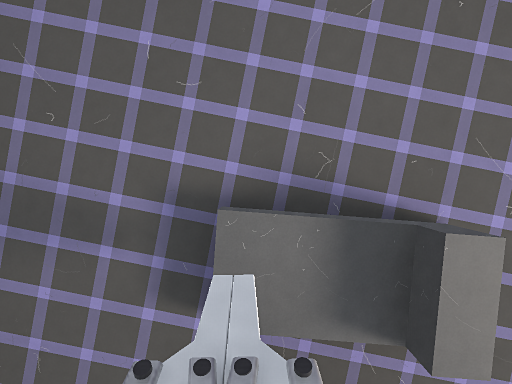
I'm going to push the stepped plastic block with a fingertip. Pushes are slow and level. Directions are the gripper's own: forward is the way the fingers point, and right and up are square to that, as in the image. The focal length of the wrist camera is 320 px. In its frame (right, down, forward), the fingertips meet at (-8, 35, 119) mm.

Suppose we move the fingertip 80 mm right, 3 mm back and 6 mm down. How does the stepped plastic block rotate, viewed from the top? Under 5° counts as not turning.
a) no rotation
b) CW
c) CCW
a

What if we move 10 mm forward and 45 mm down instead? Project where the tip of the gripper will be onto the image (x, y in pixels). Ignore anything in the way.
(240, 348)

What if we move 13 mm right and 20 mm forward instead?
(266, 253)

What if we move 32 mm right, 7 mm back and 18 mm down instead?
(321, 333)
